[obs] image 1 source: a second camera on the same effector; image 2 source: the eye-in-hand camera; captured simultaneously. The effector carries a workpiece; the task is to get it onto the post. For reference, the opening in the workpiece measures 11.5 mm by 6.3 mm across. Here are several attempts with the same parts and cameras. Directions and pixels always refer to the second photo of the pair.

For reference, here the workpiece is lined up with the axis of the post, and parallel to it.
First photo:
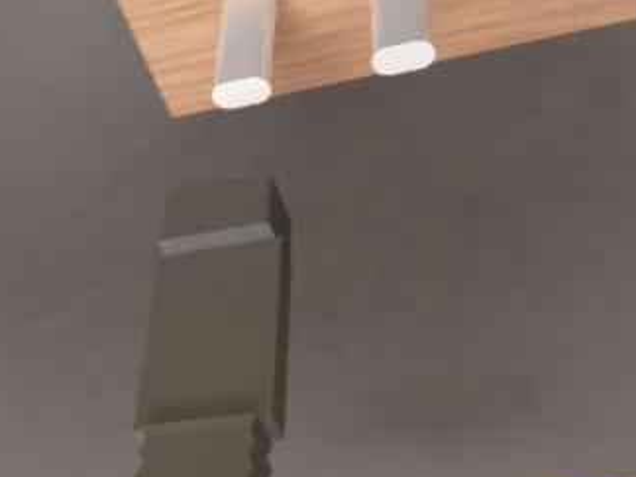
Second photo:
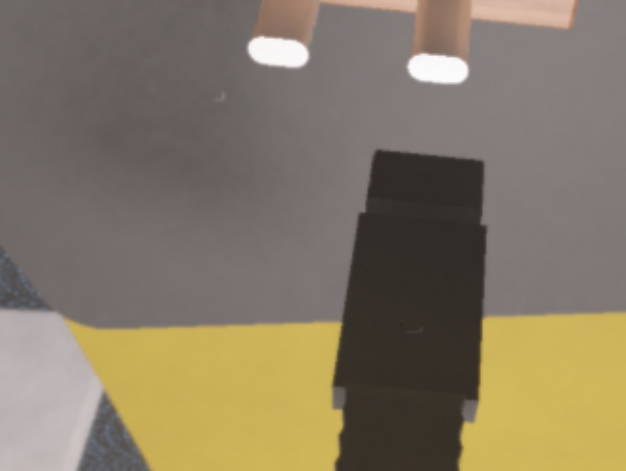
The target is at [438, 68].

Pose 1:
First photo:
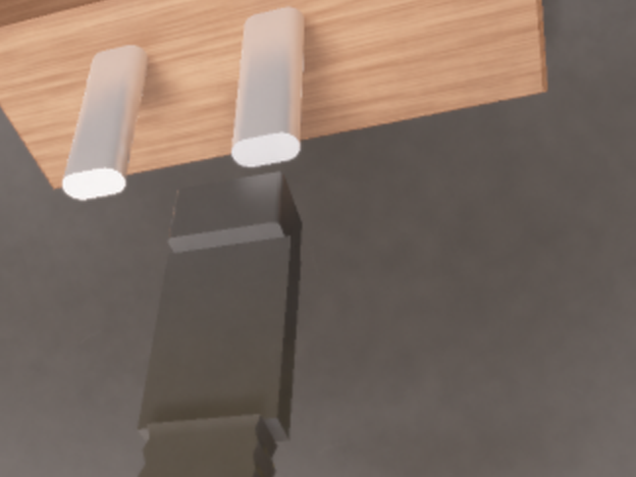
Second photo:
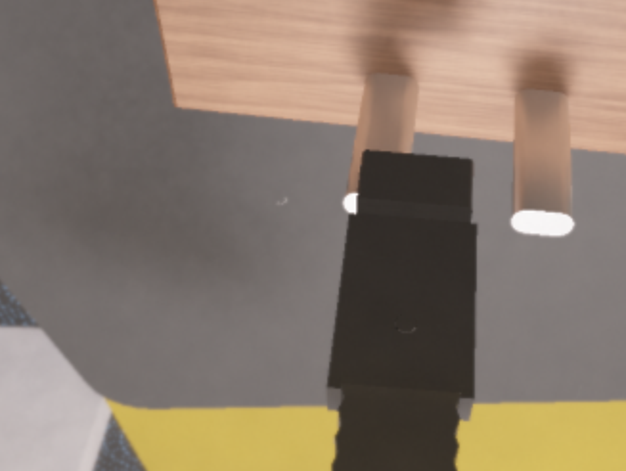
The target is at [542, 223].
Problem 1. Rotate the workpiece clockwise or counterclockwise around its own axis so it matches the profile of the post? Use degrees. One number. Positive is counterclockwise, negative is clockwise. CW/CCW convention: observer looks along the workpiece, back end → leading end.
0

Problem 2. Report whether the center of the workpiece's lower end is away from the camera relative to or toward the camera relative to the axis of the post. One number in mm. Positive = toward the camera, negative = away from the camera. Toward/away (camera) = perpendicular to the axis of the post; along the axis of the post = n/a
11.1

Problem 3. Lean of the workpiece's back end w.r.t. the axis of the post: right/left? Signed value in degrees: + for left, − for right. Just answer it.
-2

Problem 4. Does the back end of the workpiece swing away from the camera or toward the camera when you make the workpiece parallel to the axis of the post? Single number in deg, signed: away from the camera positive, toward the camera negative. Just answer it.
0
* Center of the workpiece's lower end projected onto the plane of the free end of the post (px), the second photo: [416, 172]
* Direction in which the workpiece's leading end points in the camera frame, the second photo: [0.05, -0.81, 0.59]
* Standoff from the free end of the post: 2.1 mm

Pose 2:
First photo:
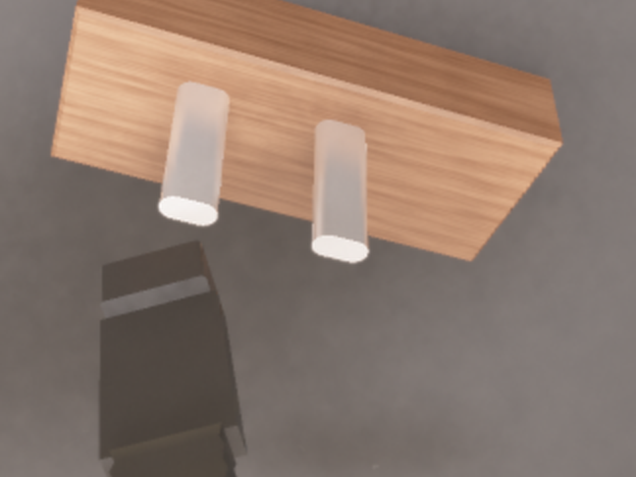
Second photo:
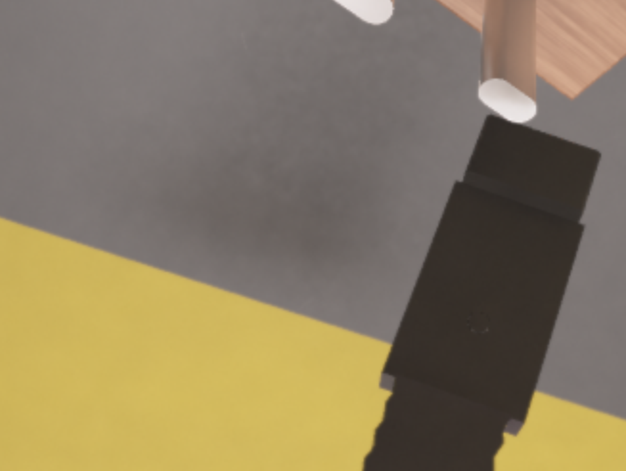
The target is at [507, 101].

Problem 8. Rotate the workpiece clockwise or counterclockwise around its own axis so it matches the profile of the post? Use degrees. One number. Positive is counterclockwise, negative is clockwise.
-30

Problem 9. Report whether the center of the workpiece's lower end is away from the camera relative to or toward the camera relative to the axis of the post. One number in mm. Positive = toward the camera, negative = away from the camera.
1.2

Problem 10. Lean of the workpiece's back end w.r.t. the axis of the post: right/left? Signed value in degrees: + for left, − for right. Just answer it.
15

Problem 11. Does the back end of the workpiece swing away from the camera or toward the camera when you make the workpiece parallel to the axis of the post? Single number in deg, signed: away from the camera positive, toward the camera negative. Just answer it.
-9
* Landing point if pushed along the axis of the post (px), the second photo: [536, 95]
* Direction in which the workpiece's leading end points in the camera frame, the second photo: [0.32, -0.86, 0.41]
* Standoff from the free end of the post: 14.5 mm

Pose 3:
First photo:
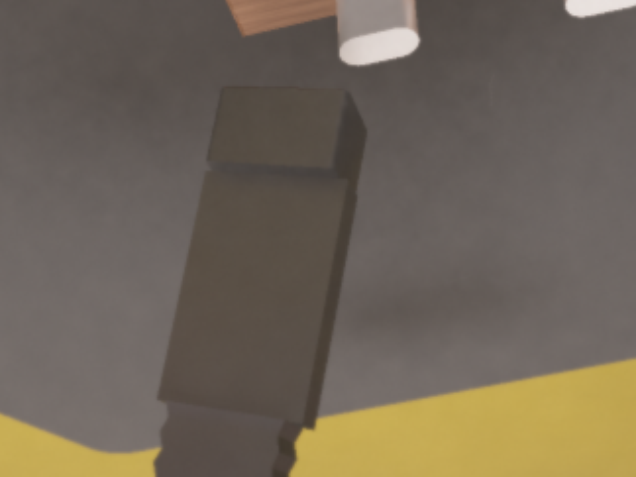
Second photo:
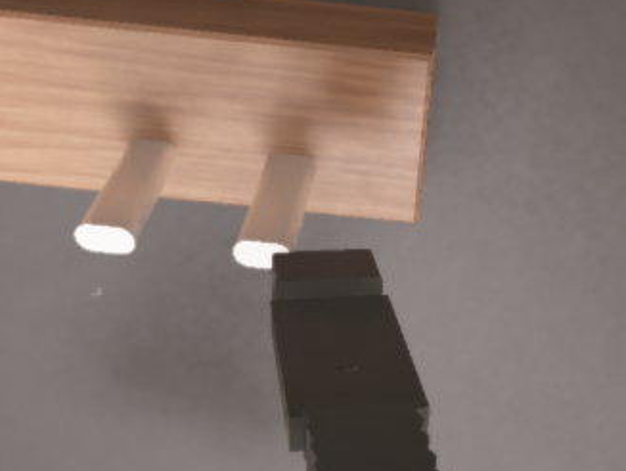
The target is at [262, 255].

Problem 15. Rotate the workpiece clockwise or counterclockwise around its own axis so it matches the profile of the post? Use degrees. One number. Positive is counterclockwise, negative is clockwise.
0

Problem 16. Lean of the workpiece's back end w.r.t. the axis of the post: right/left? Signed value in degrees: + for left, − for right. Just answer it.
-13

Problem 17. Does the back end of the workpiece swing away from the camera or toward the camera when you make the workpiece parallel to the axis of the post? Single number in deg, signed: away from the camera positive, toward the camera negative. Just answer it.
12
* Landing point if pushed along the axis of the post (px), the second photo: [326, 258]
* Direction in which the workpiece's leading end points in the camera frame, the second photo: [-0.22, -0.53, 0.82]
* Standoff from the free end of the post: 6.9 mm

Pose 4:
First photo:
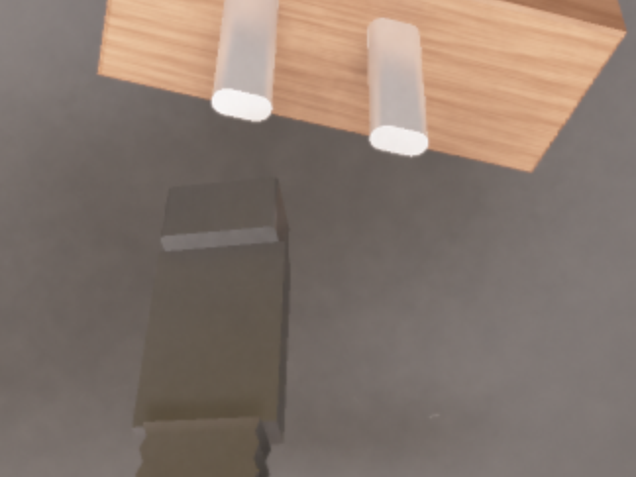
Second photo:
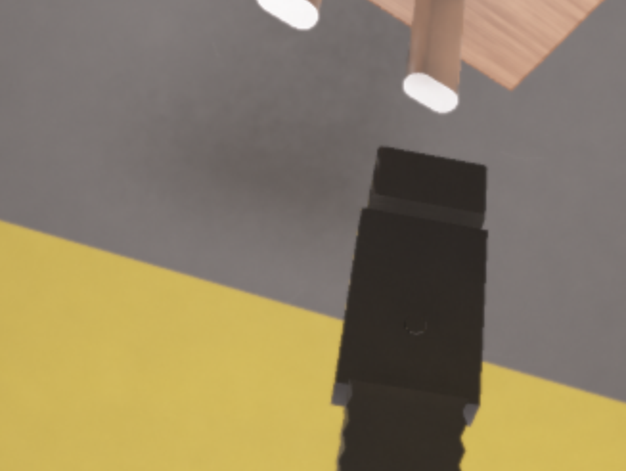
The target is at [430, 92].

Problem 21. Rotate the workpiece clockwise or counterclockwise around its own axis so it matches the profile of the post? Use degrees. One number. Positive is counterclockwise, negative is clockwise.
-24

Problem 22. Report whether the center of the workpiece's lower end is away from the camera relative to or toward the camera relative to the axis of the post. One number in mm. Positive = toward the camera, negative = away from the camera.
1.4

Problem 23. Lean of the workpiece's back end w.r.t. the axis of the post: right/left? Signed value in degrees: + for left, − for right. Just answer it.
0

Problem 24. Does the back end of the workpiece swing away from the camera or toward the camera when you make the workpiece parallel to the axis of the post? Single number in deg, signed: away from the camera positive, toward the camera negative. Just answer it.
0
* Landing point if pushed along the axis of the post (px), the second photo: [436, 87]
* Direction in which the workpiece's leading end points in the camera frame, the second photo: [0.07, -0.81, 0.58]
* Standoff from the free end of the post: 24.4 mm
